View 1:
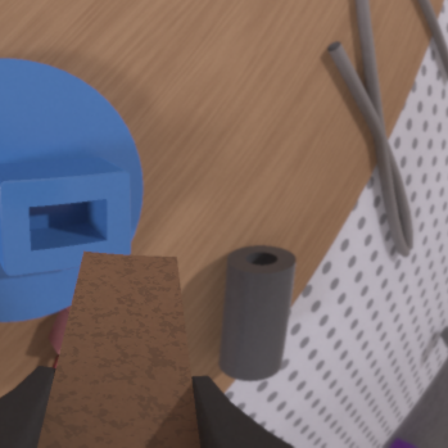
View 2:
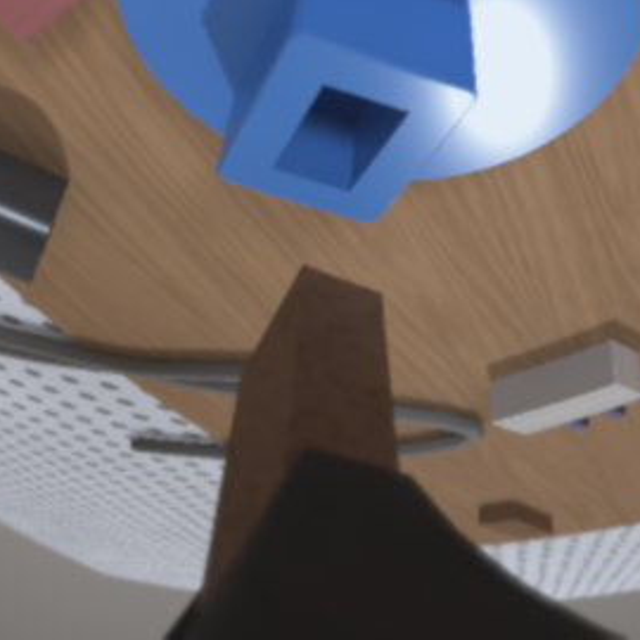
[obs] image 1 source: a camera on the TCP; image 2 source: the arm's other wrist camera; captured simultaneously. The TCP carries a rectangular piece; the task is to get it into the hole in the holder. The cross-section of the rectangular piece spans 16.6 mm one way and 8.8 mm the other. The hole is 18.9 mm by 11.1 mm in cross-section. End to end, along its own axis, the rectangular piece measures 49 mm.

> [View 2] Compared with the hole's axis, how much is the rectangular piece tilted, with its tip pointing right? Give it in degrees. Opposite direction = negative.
-2
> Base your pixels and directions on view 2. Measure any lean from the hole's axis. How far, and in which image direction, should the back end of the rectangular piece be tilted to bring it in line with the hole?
2° to the left
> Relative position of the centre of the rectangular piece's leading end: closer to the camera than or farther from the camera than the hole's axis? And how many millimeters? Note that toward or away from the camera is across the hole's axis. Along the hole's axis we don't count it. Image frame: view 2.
Farther, 1.7 mm
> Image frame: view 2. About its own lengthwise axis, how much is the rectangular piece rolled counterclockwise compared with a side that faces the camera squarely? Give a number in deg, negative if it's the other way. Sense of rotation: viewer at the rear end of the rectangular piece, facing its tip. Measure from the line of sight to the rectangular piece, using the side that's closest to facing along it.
-21
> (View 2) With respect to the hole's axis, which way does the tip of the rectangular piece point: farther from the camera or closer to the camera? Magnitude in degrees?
Farther, 30 degrees
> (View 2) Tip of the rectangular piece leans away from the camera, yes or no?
Yes
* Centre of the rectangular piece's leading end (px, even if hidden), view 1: (129, 272)
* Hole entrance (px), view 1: (69, 225)
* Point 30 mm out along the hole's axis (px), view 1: (129, 281)
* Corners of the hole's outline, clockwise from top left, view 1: (28, 207), (106, 198), (107, 240), (31, 250)
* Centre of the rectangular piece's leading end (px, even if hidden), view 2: (309, 332)
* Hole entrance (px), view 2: (337, 142)
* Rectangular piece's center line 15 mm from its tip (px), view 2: (304, 420)
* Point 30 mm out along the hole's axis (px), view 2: (313, 356)
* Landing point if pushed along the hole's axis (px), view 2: (331, 150)
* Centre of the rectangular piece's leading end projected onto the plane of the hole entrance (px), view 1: (77, 224)
